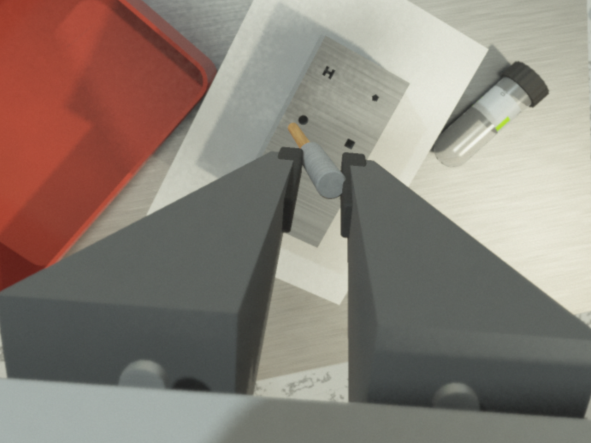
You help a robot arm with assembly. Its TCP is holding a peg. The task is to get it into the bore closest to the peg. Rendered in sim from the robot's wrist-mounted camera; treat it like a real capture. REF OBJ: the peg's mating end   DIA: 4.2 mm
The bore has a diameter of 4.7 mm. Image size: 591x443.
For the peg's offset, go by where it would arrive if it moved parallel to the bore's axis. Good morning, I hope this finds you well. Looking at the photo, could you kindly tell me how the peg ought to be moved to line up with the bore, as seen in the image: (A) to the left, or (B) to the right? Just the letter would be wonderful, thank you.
B

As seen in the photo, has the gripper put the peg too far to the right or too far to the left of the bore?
It has put it too far to the left.

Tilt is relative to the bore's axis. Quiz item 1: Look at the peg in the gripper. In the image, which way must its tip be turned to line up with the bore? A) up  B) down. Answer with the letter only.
B

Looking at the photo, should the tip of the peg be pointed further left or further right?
It should be pointed further right.

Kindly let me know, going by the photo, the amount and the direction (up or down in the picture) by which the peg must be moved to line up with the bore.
Down, 3 mm
